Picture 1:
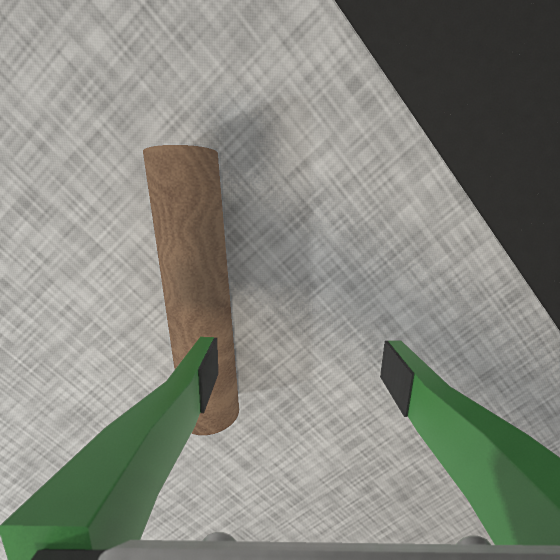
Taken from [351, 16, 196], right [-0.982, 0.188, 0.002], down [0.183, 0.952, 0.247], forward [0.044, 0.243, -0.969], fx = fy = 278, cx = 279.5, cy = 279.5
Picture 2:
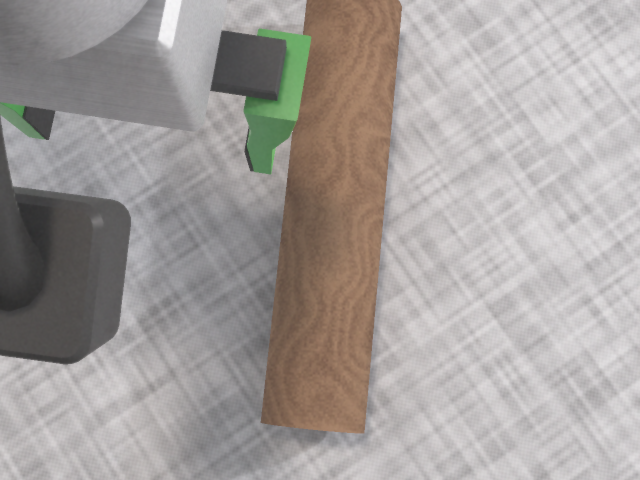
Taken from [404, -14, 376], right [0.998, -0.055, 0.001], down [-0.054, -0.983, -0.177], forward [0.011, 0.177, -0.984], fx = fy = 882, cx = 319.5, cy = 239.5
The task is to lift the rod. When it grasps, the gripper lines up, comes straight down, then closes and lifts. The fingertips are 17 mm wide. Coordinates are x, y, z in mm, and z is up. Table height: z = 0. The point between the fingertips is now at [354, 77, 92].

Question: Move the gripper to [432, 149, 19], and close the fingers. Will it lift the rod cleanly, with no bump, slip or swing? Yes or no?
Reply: Yes

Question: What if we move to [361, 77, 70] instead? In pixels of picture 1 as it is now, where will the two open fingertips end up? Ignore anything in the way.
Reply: [214, 335] and [352, 337]

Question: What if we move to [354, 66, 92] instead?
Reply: [211, 333] and [379, 336]

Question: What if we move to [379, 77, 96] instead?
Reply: [156, 371] and [324, 374]

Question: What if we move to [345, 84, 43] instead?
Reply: [254, 322] and [369, 324]

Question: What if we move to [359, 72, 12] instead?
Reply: [234, 291] and [332, 293]

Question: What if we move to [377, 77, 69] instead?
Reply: [183, 340] and [320, 342]

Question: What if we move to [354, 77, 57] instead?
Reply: [232, 322] and [358, 324]
